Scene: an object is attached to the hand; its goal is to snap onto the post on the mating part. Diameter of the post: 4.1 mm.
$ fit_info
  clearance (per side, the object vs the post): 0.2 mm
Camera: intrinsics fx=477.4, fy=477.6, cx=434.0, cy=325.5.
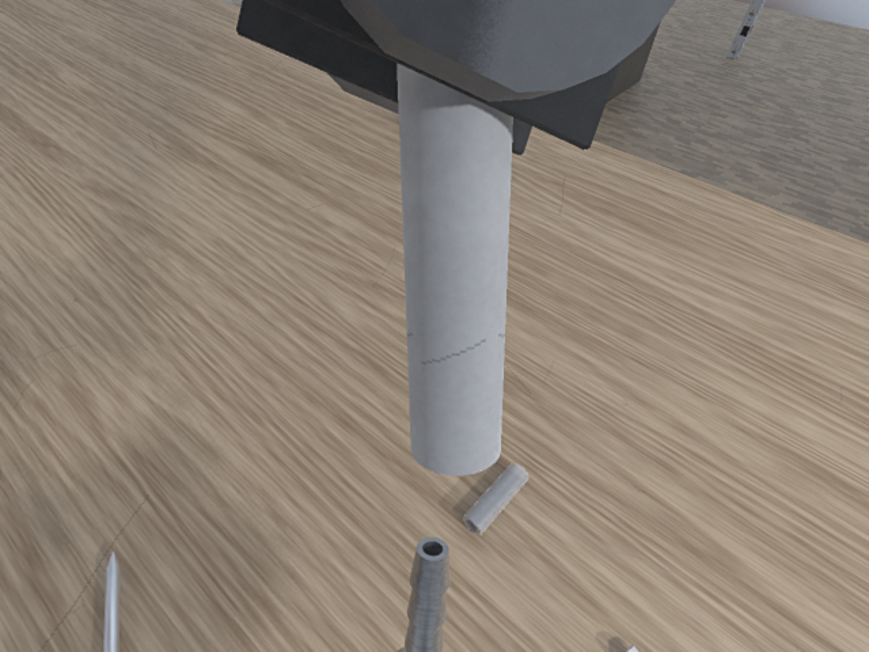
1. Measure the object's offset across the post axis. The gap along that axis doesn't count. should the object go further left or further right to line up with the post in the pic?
further left
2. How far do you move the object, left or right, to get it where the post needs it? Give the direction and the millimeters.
1.2 mm left
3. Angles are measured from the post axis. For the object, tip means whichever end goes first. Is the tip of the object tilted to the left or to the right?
The tip is tilted to the right.
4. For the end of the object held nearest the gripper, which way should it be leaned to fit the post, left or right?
right
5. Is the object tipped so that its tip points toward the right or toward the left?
Its tip points toward the right.
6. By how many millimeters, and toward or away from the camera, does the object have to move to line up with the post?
5.1 mm away from the camera.
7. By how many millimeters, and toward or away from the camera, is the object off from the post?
5.1 mm toward the camera.
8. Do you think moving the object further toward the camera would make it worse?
Yes
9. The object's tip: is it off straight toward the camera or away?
Away, by 4°.
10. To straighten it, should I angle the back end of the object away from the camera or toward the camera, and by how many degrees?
Away from the camera, 4 degrees
